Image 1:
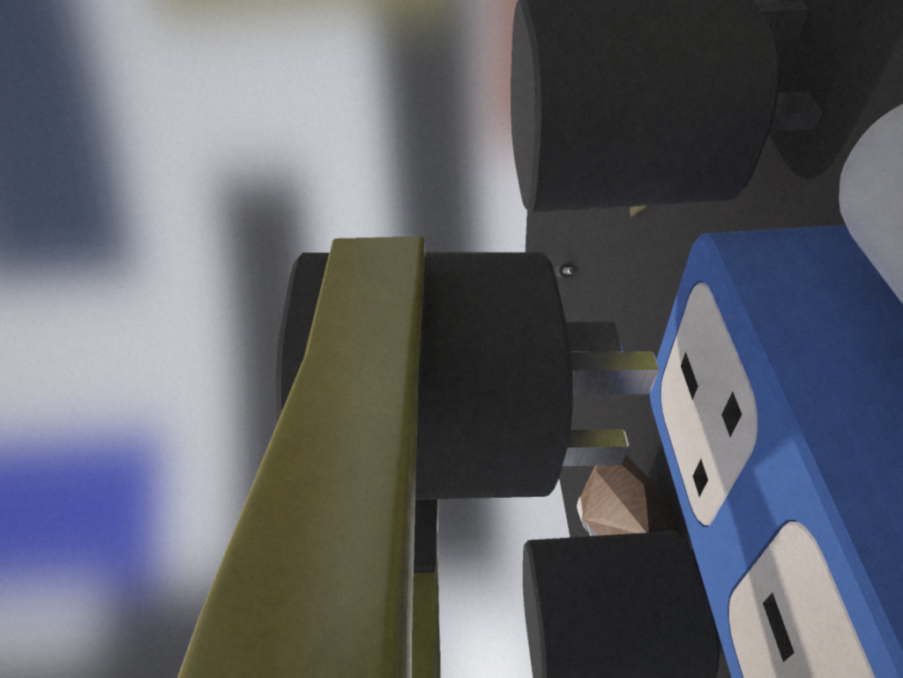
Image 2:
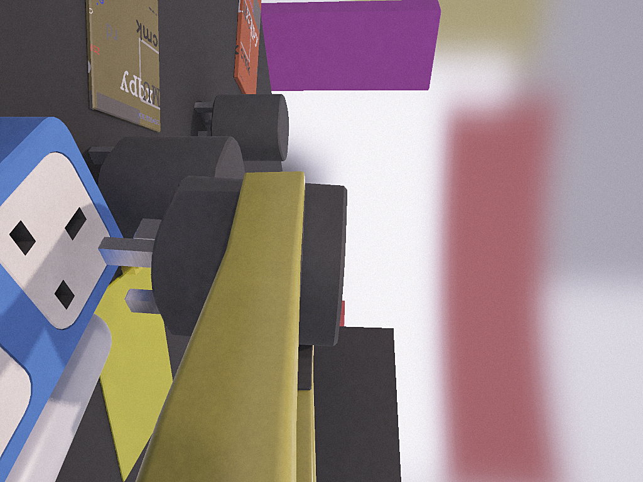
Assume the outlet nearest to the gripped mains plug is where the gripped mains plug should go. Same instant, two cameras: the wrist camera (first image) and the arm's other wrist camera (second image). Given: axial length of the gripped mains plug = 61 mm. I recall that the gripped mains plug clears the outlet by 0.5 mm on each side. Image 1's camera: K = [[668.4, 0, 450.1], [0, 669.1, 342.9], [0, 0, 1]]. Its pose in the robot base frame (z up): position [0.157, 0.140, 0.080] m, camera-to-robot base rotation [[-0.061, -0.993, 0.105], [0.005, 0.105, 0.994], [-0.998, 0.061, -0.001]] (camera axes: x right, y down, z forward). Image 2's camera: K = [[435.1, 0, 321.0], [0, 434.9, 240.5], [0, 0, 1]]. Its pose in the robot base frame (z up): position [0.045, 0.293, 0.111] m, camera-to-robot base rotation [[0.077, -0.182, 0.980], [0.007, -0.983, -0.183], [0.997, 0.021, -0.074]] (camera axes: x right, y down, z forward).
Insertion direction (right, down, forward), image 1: [1.00, -0.06, 0.00]
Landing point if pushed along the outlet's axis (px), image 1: [703, 367]
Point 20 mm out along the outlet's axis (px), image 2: [134, 243]
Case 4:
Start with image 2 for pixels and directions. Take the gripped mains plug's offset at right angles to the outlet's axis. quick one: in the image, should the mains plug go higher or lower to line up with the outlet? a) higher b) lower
a
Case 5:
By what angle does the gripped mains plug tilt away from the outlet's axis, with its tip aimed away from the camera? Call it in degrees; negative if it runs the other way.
-3
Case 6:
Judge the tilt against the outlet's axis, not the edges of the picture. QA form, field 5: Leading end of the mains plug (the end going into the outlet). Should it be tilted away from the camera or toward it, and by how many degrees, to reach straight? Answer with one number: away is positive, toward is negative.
3°
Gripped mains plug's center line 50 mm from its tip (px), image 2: [302, 262]
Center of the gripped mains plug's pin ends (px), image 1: [626, 372]
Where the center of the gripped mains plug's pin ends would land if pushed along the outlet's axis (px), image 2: [81, 250]
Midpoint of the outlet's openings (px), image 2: [63, 242]
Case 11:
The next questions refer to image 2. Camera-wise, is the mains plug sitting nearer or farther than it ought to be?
farther
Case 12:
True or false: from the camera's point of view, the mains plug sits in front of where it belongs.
False
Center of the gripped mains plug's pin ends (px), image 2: [129, 251]
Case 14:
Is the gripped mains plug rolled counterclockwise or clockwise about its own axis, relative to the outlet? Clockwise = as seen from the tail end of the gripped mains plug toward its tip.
Counterclockwise
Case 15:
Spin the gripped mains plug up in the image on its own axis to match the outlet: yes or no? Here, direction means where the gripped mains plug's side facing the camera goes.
Yes
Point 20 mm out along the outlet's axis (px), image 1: [596, 412]
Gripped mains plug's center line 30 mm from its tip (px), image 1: [468, 374]
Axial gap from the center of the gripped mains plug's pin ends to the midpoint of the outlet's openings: 14.6 mm
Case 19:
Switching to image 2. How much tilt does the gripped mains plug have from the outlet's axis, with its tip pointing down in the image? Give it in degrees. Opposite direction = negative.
-3
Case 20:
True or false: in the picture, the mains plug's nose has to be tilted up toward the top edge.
False
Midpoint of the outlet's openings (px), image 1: [699, 406]
